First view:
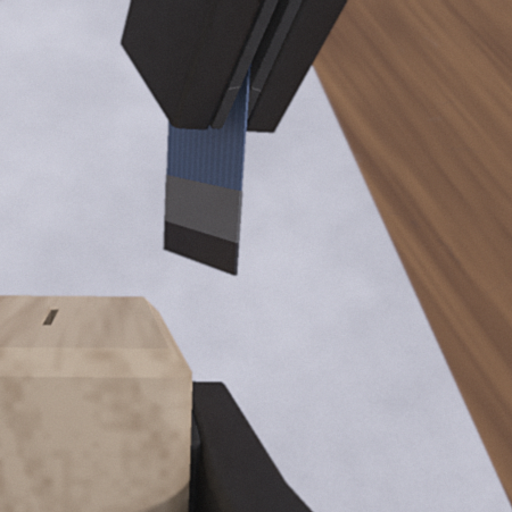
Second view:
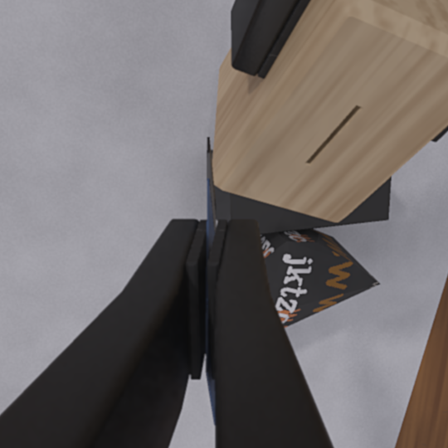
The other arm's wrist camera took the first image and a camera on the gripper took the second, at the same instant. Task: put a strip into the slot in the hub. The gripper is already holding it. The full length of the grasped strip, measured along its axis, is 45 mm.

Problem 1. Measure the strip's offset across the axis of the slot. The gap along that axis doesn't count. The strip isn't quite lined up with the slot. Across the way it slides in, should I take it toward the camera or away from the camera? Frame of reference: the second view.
toward
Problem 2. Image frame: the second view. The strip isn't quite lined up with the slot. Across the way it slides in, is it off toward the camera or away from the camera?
away
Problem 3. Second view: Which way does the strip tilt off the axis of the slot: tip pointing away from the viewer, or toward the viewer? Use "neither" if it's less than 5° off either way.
away
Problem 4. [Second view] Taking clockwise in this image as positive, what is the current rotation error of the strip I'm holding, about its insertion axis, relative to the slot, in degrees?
-26°
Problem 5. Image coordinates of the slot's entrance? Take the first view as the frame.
(50, 315)
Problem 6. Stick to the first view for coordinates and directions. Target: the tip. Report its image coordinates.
(197, 261)
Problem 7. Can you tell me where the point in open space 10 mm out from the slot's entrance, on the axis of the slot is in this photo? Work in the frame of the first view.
(50, 226)
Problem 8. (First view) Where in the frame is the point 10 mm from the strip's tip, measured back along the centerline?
(201, 182)
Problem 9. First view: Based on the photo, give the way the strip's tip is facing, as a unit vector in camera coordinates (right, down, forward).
[-0.01, 0.93, 0.36]
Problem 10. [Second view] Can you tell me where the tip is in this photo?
(211, 172)
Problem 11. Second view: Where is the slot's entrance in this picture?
(331, 137)
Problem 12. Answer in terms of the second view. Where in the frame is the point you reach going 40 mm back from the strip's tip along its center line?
(211, 370)
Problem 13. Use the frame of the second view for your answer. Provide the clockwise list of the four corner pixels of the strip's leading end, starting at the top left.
(207, 137), (209, 137), (215, 203), (213, 203)
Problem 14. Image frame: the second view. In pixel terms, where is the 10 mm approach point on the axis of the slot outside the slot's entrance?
(333, 182)
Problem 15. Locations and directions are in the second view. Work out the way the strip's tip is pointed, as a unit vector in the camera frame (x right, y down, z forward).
[-0.05, -0.78, 0.62]
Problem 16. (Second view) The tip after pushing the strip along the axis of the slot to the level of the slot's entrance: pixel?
(213, 148)
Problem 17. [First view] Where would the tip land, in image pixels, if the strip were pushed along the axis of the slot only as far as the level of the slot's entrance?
(196, 305)
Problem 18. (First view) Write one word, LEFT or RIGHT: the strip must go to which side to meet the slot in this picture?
LEFT
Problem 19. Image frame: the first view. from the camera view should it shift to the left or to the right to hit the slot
to the left
